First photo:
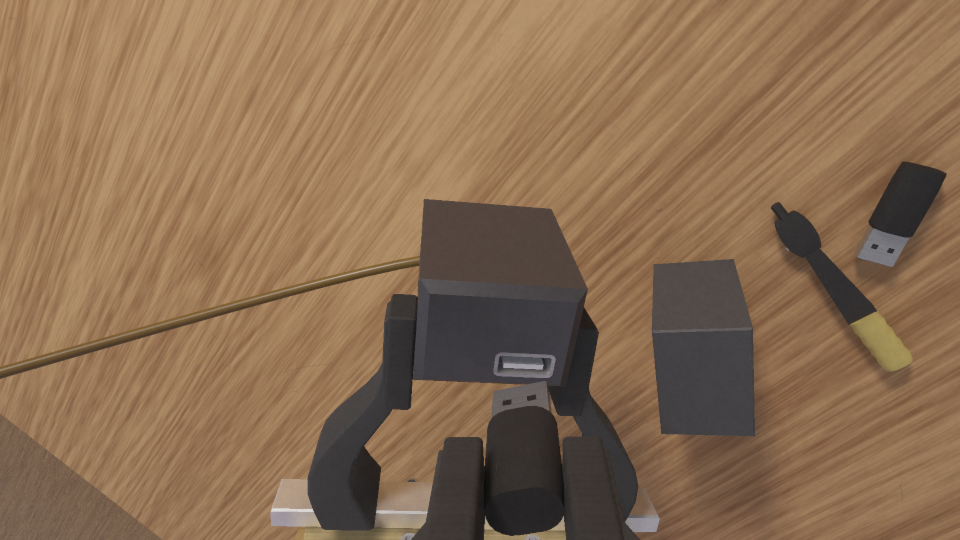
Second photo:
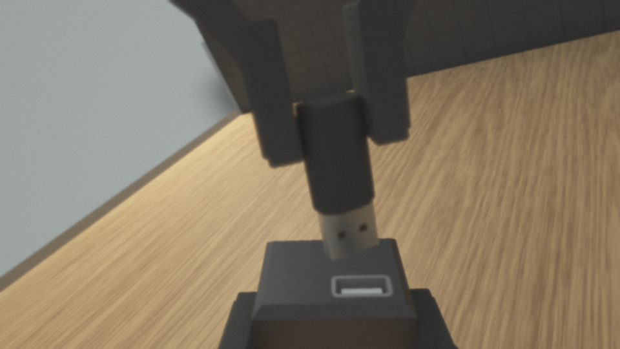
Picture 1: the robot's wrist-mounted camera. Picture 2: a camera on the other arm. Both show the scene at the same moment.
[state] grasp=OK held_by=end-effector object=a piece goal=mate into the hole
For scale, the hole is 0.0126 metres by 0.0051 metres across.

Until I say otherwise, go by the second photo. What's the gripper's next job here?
Swing the piece's tail end 8° right and 6° towards the camera, pivoting on its tip. Roll it 21° clockwise, as seen from its tail end. Shift the piece 0.002 m right. Then guide it straight in.
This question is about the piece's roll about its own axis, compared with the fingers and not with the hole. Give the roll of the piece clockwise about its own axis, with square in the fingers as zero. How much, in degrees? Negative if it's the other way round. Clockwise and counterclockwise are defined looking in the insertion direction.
-12
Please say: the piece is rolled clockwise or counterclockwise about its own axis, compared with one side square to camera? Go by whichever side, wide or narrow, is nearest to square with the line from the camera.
counterclockwise
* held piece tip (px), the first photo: (521, 393)
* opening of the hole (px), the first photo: (524, 365)
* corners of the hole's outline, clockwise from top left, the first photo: (499, 355), (552, 358), (548, 375), (496, 372)
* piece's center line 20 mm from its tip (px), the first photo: (522, 453)
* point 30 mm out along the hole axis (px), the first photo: (545, 461)
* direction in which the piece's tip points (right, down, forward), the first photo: [0.05, -0.36, 0.93]
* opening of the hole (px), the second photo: (361, 285)
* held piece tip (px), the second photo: (351, 248)
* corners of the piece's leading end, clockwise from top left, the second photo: (324, 252), (370, 235), (379, 244), (331, 262)
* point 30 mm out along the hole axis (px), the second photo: (363, 178)
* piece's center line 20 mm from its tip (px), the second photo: (338, 168)
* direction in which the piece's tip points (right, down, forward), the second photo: [0.18, 0.91, 0.37]
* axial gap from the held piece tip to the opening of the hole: 0.011 m
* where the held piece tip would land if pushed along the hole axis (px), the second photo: (351, 284)
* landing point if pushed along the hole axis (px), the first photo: (515, 362)
